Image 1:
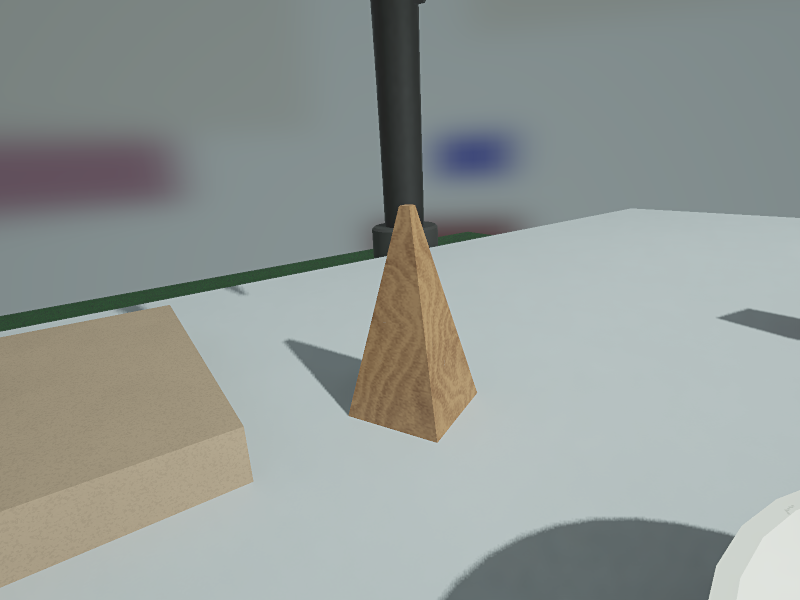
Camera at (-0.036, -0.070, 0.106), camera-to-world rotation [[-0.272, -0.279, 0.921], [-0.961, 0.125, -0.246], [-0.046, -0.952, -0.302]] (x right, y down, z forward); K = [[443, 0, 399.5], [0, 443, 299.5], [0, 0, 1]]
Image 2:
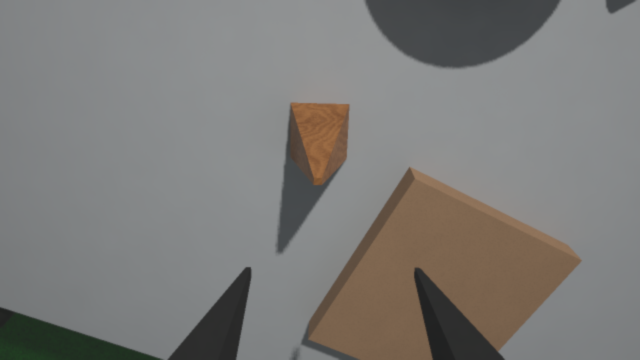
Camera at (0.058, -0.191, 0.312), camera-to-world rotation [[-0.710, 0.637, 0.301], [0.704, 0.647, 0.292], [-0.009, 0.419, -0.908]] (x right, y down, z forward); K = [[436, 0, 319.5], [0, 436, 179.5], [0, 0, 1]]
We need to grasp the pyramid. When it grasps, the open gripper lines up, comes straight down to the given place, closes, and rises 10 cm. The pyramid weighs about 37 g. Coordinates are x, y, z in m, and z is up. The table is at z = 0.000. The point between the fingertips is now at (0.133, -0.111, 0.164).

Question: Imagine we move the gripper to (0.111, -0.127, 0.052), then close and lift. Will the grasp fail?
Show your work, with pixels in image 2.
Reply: Open fingertips: (282, 125) and (390, 125)
Their height above the table: 0.052 m
Way in: clear.
Between the pads: nothing. They close 0.008 m to the side of it.
Answer: Yes.

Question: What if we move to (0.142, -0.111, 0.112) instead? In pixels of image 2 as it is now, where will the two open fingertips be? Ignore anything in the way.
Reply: (254, 220) and (381, 220)

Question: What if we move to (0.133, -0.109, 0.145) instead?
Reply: (260, 247) and (408, 248)

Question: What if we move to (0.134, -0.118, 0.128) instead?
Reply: (250, 218) and (388, 218)

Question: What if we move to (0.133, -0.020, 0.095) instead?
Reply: (378, 288) and (487, 288)

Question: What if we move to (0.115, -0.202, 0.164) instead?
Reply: (84, 83) and (282, 83)

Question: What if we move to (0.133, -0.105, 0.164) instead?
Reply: (262, 278) and (423, 279)

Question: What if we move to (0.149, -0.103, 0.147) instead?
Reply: (246, 278) and (391, 279)

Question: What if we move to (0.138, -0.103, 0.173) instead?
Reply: (252, 303) and (418, 303)
